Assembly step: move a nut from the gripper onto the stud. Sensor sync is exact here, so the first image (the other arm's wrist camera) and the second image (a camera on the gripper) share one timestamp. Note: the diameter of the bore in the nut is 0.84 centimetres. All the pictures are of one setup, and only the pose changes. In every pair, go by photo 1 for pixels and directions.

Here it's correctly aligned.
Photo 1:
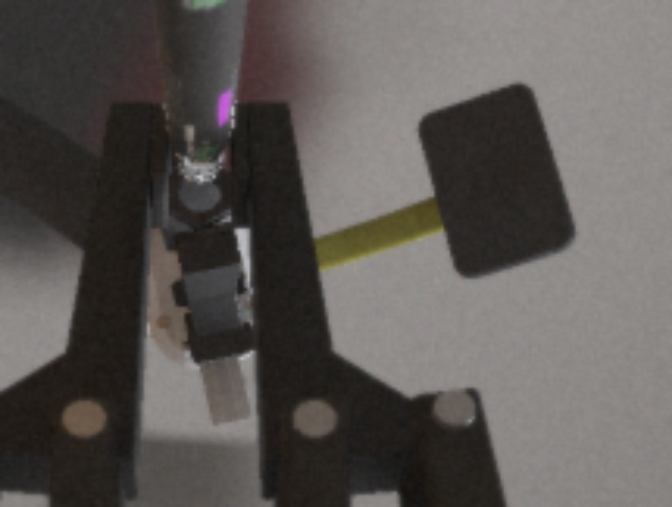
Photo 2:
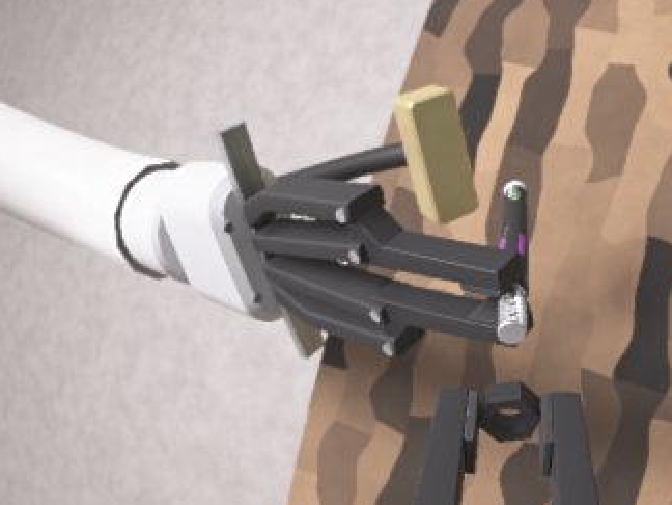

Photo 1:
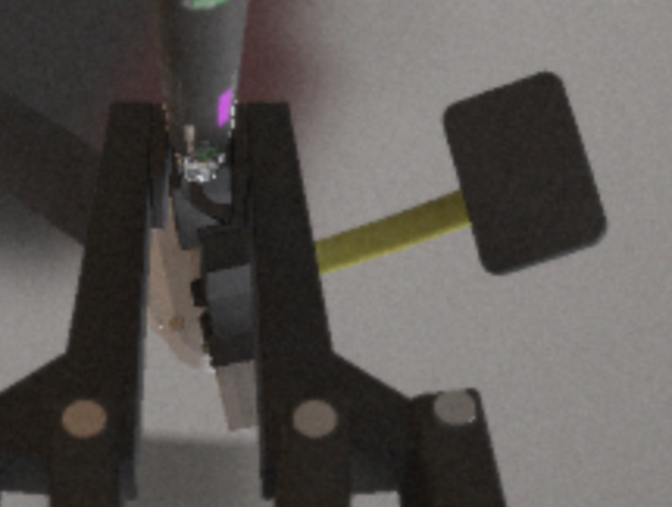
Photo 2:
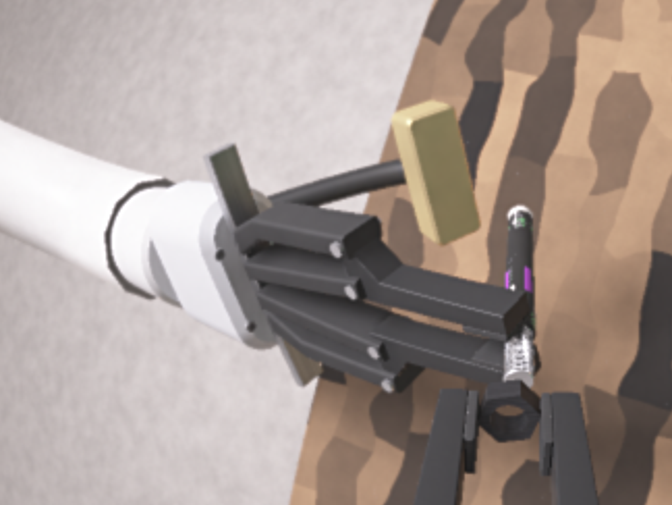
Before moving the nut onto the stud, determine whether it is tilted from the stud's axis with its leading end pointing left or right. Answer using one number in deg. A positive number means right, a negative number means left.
-6.0
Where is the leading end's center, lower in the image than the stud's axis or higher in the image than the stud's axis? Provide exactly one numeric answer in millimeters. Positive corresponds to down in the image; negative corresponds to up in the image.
1
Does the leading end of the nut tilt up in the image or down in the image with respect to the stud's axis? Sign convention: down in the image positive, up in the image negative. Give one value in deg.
0.4
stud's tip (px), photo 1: (199, 160)

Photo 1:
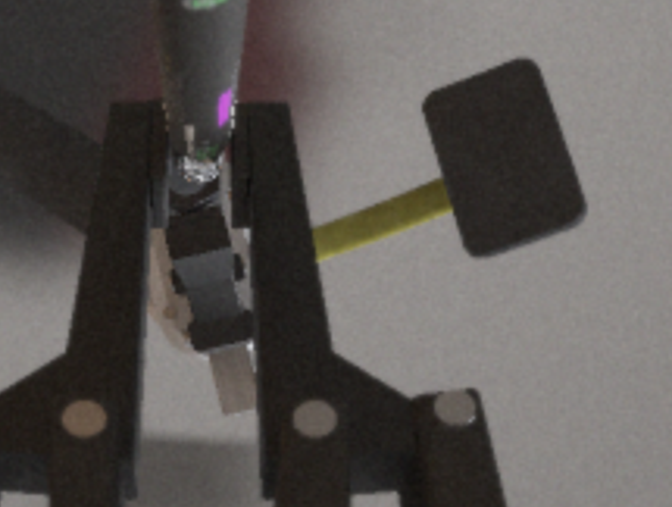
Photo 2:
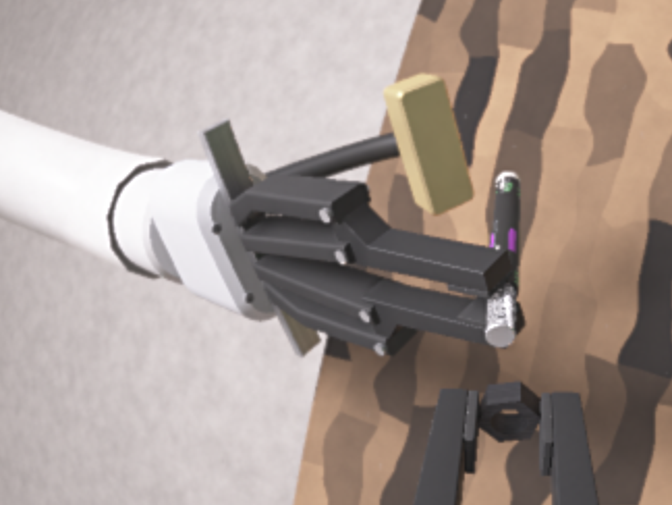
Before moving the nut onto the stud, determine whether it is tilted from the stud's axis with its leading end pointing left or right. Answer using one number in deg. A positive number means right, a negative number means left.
0.0
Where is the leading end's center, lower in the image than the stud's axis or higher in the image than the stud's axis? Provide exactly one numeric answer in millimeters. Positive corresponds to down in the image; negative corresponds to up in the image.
-2
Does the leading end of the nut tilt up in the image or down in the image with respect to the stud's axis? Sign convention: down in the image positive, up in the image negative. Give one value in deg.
0.0
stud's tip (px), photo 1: (199, 160)
